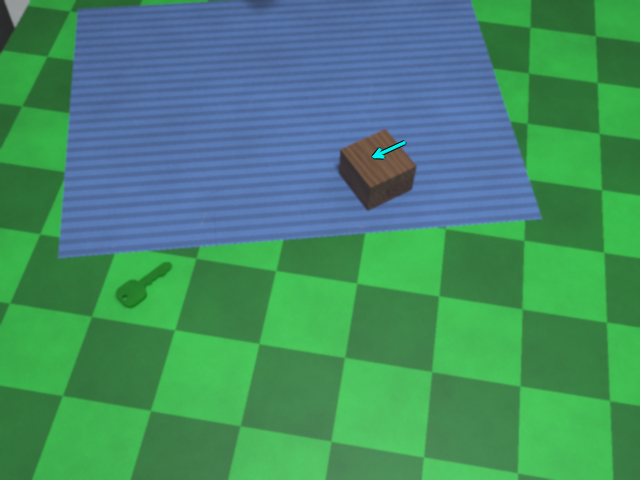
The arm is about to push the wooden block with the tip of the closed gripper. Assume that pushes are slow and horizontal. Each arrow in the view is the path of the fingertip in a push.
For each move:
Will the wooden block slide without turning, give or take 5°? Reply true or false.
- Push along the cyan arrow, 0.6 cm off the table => false
